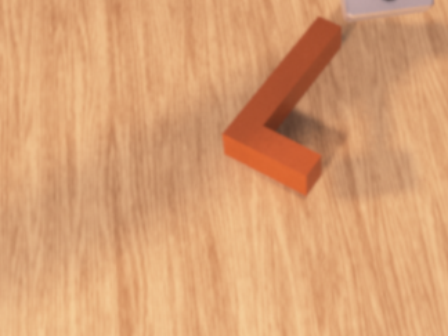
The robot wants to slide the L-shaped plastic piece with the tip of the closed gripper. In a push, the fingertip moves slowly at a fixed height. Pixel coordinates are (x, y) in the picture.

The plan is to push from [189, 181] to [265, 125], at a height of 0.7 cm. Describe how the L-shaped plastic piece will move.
It slides along with almost no turn.

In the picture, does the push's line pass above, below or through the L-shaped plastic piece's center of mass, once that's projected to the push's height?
Through it

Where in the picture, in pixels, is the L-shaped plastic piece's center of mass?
[284, 107]
